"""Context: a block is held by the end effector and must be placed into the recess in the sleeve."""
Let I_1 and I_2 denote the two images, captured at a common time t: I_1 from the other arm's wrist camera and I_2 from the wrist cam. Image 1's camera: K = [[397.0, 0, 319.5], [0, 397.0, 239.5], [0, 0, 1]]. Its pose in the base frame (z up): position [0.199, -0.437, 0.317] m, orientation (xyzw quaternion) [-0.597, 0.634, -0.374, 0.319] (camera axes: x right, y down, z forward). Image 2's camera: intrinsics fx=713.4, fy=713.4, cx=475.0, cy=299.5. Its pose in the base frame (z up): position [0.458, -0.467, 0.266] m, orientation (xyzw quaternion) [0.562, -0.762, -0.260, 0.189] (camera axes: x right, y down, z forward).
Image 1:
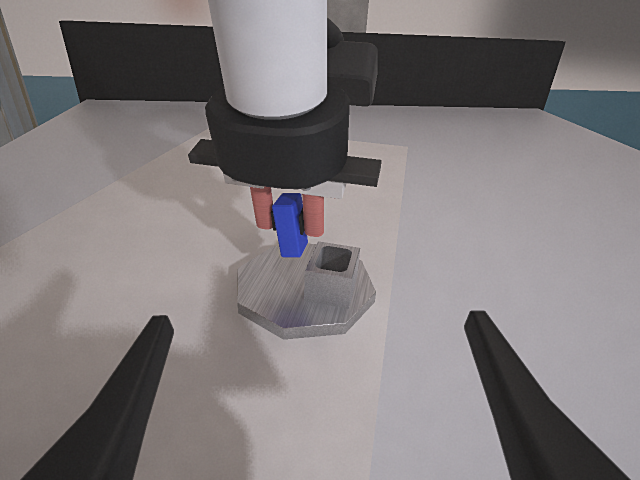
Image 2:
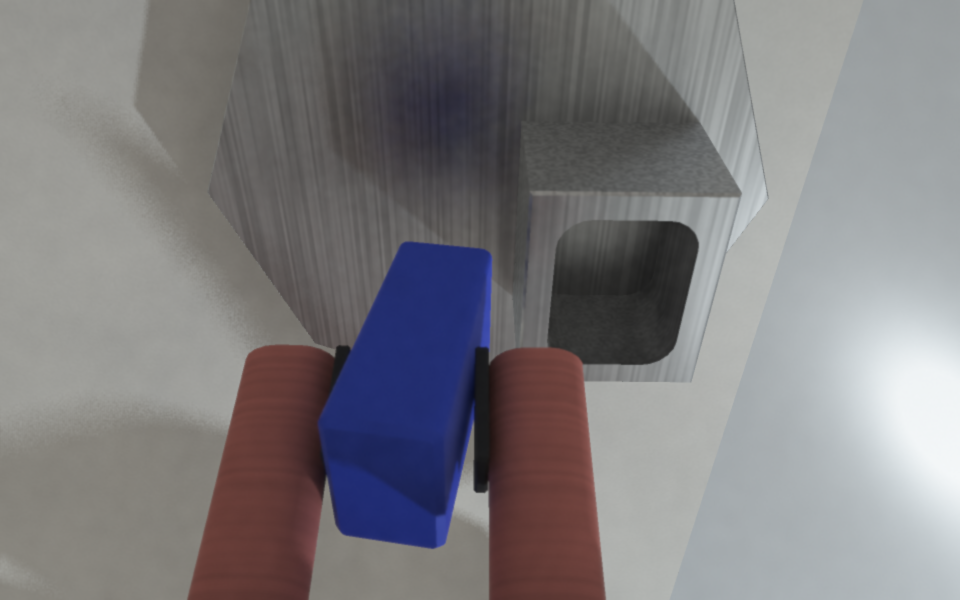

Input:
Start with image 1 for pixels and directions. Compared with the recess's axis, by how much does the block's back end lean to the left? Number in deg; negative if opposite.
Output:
+8.7
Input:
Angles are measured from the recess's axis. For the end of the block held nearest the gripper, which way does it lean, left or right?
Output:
left
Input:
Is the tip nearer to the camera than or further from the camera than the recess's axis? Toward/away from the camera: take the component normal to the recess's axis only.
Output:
Further
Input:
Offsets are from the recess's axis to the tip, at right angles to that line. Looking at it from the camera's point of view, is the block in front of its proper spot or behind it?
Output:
behind
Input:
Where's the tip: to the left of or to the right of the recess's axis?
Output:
Left
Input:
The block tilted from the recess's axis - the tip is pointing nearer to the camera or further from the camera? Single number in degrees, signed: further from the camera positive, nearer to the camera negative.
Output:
-2.7
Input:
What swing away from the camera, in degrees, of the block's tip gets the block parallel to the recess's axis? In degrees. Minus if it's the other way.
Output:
+2.7
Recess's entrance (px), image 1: (333, 258)
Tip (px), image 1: (295, 250)
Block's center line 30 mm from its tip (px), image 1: (287, 204)
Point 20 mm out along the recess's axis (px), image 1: (336, 229)
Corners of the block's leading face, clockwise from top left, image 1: (290, 243), (307, 243), (299, 257), (282, 257)
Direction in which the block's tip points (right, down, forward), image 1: [0.11, 0.87, 0.47]
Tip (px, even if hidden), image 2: (447, 298)
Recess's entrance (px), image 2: (619, 298)
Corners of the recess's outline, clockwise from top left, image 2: (558, 219), (705, 221), (671, 365), (544, 363)
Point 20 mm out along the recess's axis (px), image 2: (645, 400)
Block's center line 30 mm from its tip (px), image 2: (392, 464)
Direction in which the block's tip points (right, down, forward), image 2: [0.16, -0.59, 0.79]
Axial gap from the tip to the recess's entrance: 1 mm
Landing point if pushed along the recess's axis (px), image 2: (447, 293)
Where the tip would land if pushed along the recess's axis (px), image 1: (295, 251)
